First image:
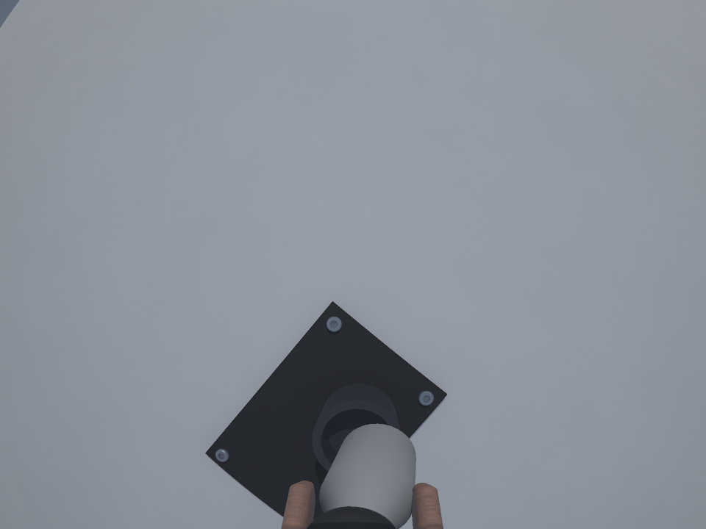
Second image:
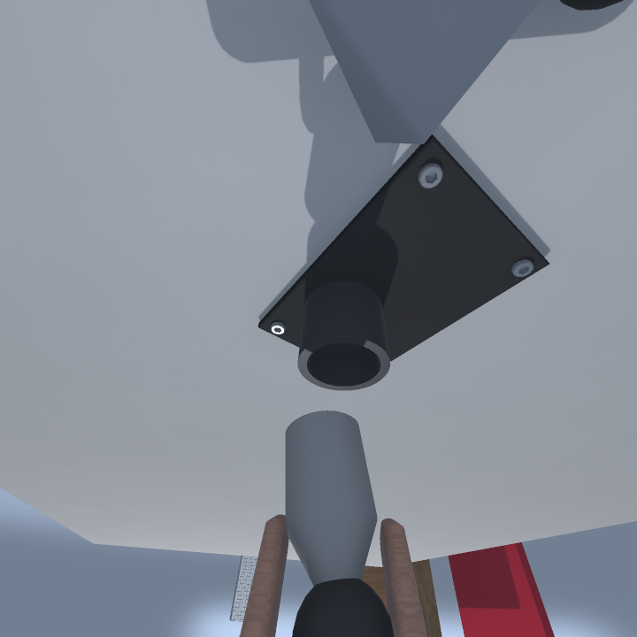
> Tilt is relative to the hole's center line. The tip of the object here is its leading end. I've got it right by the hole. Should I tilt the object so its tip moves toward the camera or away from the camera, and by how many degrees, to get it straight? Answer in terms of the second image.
Tip toward the camera, 5°

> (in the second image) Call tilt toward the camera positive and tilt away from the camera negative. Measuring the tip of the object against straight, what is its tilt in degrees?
-5°

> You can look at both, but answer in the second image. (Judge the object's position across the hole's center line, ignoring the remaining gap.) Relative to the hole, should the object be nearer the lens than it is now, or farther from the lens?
Nearer

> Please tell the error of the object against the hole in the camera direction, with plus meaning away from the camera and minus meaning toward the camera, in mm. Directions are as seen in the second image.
+3 mm

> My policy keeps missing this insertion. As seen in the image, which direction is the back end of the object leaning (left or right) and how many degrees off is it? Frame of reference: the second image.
Right, 8 degrees

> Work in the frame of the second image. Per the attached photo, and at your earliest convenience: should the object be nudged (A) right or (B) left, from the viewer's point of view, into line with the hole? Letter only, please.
A

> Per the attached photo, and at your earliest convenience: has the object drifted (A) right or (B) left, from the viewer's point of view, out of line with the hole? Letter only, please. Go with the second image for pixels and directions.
B
